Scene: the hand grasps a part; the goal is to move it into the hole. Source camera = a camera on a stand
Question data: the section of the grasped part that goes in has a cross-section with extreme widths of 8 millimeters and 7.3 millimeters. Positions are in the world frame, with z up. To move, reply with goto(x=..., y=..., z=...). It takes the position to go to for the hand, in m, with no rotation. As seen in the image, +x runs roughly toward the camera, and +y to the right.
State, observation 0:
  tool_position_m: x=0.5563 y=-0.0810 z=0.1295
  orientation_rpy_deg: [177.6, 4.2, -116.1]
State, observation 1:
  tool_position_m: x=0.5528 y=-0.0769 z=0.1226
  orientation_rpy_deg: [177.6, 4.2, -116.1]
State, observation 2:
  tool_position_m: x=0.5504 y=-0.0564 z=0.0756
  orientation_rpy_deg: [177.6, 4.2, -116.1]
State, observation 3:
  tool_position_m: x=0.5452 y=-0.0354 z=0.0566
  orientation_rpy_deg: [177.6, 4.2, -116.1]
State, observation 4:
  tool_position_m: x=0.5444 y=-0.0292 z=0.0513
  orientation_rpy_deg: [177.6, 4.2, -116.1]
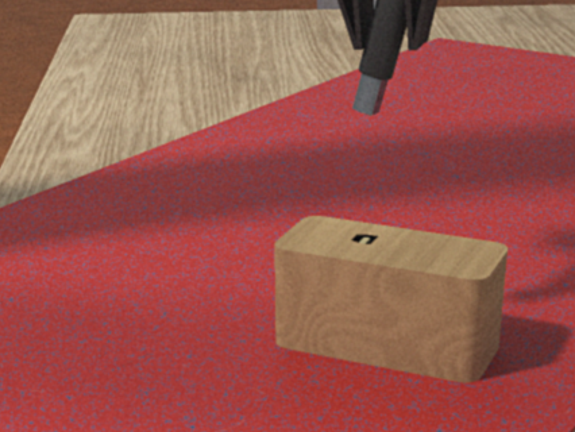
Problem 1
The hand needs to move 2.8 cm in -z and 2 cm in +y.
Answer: goto(x=0.5444, y=-0.0092, z=0.0233)
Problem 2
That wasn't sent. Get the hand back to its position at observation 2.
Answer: goto(x=0.5504, y=-0.0564, z=0.0756)
